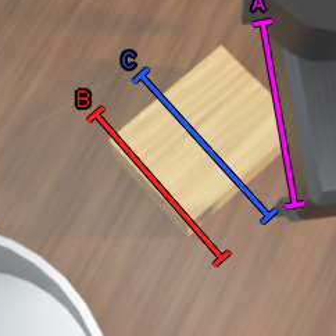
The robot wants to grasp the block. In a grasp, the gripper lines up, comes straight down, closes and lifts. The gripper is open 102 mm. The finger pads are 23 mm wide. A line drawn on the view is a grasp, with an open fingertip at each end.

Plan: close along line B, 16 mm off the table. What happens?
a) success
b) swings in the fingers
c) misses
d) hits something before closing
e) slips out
a
